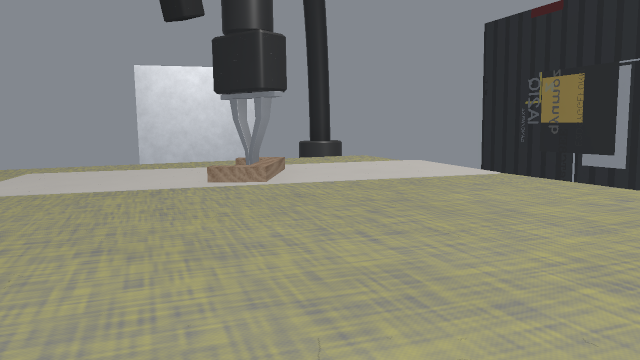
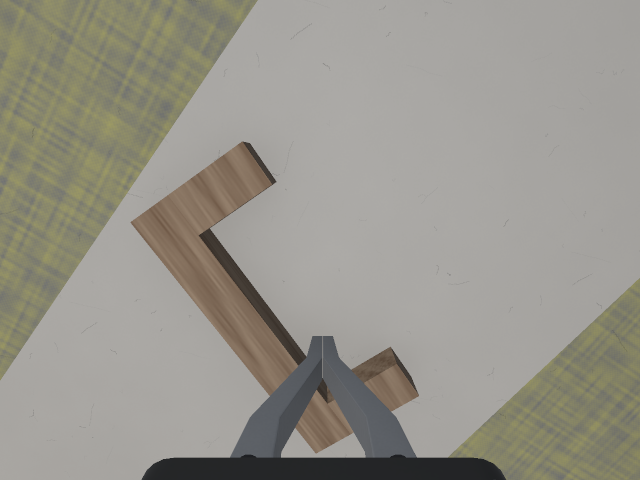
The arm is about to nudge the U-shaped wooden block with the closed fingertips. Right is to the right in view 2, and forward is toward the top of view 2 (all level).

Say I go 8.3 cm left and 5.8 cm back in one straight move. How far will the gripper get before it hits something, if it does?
About 0.6 cm
